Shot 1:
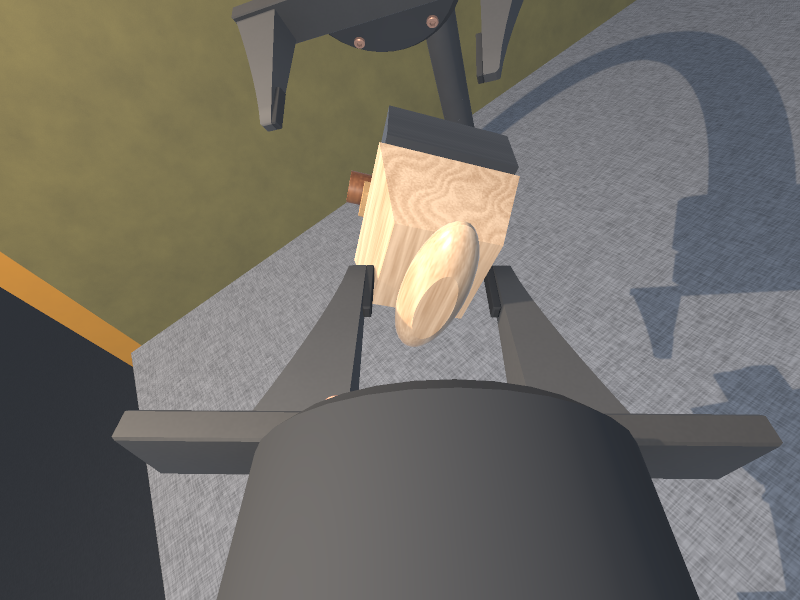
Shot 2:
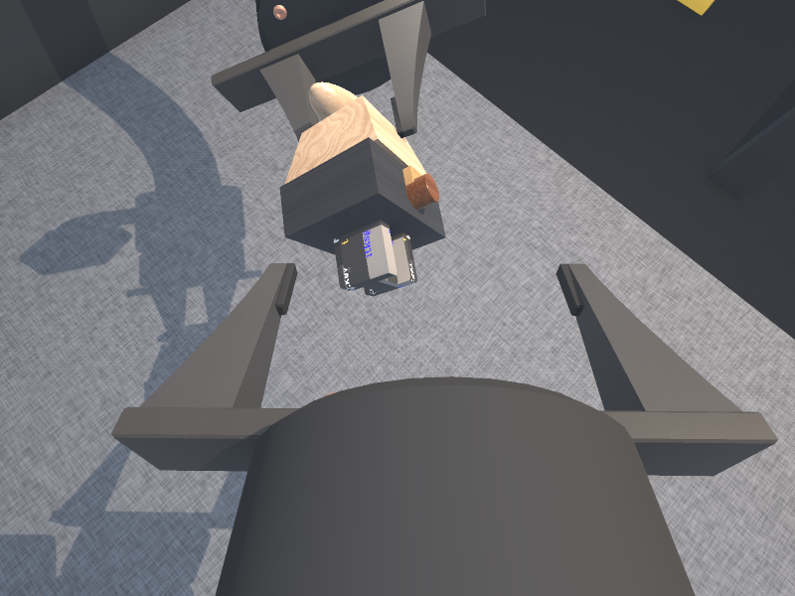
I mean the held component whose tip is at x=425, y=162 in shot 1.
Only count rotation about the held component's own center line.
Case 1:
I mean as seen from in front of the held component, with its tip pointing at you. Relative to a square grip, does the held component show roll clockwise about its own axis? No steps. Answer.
No

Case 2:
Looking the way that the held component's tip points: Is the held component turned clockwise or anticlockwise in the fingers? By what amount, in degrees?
Clockwise, 14 degrees

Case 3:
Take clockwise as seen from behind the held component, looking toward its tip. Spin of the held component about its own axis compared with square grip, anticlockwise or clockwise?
Clockwise

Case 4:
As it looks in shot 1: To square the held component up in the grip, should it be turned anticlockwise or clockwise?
Anticlockwise
